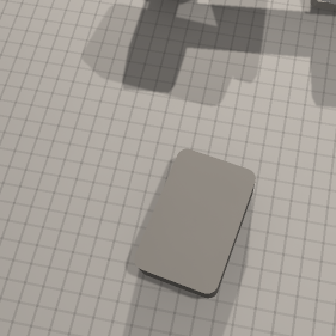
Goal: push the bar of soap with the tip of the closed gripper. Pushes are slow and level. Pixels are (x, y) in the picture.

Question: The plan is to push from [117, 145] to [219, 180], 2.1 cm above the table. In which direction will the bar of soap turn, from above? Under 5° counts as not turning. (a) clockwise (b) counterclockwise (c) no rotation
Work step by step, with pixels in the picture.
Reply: In the picture, it goes mostly right.
The center of mass is at [197, 222].
The push's line passes above the center of mass.
Pushing right, above the center of mass, turns it clockwise.
Answer: a
